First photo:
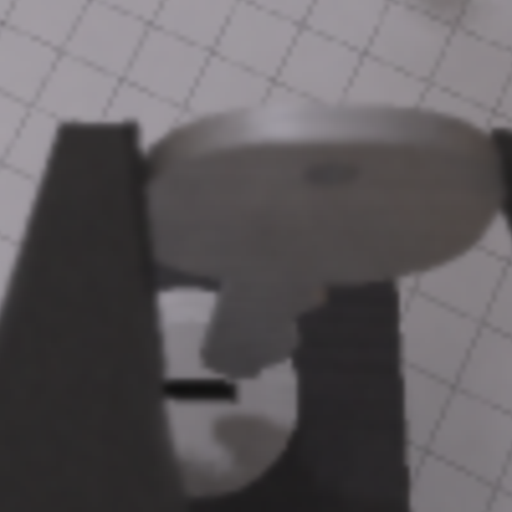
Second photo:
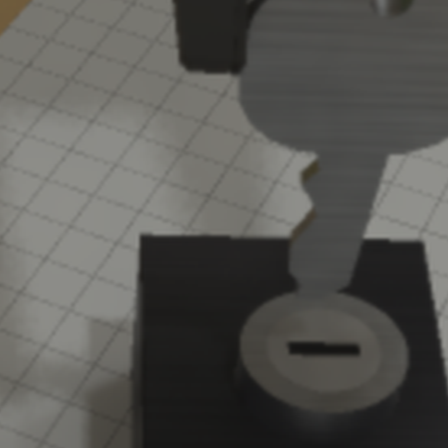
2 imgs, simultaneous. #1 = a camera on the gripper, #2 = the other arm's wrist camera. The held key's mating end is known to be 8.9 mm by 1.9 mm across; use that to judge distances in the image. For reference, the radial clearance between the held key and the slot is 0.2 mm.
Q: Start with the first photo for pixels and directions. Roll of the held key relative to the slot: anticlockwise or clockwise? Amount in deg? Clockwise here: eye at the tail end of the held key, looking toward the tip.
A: 0°
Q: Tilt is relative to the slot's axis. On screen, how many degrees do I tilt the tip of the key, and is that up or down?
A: 9°, up
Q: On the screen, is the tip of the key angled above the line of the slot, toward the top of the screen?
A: No
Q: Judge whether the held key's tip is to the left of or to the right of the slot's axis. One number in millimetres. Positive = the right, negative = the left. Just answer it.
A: 3.7
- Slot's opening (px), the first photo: x=192, y=390
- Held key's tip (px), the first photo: x=242, y=369
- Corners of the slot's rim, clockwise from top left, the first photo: x=148, y=376, x=237, y=380, x=237, y=403, x=148, y=399
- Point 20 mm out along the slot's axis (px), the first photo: x=218, y=356
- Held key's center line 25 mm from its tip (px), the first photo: x=281, y=274
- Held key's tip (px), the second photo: x=307, y=293
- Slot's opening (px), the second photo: x=323, y=349
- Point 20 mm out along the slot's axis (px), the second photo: x=349, y=233
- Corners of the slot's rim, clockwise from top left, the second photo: x=287, y=341, x=358, y=343, x=360, y=356, x=288, y=355
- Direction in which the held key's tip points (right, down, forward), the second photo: [-0.02, 0.44, 0.90]
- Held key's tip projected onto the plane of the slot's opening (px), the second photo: x=296, y=351
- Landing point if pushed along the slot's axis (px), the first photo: x=227, y=386
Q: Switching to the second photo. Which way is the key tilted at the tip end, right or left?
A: Left
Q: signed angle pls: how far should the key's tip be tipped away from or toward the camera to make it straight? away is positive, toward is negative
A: -9°
